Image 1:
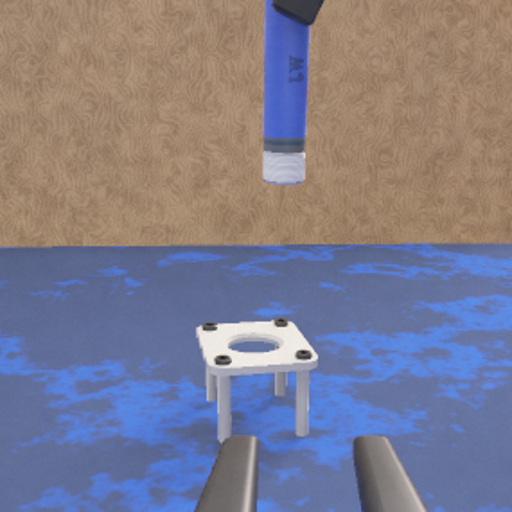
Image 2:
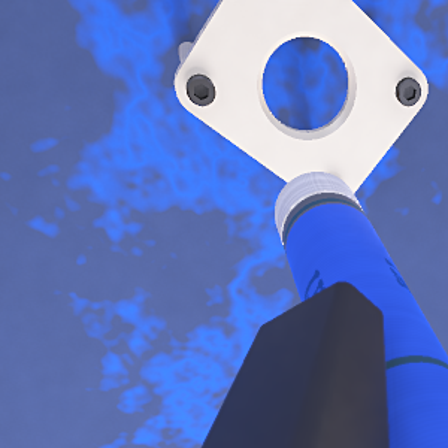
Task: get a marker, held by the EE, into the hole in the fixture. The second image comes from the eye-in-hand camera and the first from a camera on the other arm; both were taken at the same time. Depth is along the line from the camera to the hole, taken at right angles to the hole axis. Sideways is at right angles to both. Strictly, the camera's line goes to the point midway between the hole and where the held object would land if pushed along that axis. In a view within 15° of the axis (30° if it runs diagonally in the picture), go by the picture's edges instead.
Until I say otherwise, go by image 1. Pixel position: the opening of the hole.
(253, 342)

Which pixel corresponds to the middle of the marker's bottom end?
(283, 181)

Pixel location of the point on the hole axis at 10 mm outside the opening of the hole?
(253, 317)

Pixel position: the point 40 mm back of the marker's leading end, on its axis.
(286, 47)

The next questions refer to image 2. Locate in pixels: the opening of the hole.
(308, 88)

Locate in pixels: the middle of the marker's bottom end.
(315, 211)

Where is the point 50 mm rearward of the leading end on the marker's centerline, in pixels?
(392, 382)

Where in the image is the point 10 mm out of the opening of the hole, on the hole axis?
(317, 101)

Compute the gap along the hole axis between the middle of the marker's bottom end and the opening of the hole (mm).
59.8 mm

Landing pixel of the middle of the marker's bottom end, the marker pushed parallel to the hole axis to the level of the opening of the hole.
(259, 102)

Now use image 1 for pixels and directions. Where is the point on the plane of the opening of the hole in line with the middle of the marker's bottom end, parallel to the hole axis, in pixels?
(281, 347)

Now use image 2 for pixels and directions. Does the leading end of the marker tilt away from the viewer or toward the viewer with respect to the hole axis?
away

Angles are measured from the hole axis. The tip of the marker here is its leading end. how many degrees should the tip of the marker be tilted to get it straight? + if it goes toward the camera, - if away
+3°

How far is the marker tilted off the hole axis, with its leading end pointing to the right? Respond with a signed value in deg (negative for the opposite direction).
1

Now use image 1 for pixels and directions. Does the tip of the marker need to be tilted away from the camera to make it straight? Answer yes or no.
no
